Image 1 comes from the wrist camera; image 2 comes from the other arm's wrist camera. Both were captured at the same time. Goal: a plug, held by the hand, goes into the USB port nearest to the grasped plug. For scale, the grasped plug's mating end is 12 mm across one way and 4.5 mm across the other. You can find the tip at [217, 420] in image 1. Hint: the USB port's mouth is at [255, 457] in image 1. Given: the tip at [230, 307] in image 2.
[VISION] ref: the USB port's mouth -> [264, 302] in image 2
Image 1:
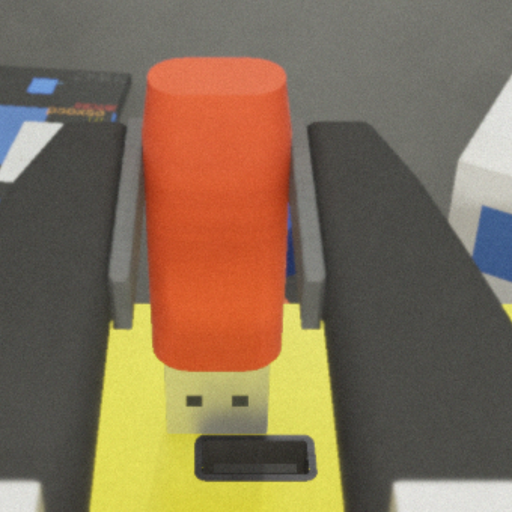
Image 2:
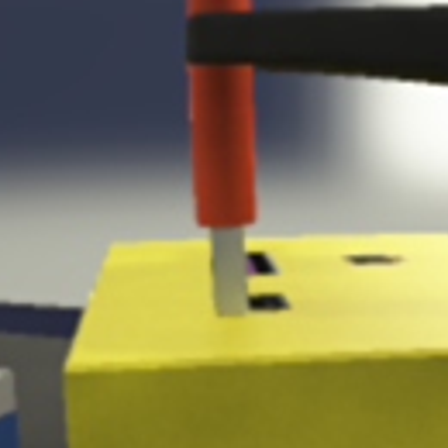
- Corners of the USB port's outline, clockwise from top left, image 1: [202, 440], [306, 440], [309, 474], [202, 474]
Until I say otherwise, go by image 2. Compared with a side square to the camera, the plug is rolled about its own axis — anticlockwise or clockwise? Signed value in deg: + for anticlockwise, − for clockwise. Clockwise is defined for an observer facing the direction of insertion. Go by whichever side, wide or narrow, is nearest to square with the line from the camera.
2
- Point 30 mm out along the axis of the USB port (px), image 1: [261, 261]
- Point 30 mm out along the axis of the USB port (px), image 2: [263, 91]
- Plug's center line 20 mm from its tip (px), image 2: [222, 163]
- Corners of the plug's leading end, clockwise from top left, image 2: [212, 301], [243, 298], [249, 314], [216, 317]
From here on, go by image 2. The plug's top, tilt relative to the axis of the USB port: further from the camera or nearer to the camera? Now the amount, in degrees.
0 degrees
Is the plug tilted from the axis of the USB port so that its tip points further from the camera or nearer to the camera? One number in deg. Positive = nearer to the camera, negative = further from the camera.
0
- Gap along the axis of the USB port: 0.2 mm
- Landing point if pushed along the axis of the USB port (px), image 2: [230, 309]
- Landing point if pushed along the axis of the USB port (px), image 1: [217, 421]
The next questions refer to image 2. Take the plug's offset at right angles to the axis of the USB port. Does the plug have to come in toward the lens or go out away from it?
out
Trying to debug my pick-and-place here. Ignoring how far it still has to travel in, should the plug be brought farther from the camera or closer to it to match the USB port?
Farther
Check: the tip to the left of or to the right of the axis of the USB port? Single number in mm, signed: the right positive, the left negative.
-4.9
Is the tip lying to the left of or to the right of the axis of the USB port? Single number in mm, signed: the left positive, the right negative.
4.9
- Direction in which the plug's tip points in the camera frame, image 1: [0.00, 0.84, 0.54]
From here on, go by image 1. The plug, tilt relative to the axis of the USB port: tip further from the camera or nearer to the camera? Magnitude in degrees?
2 degrees nearer
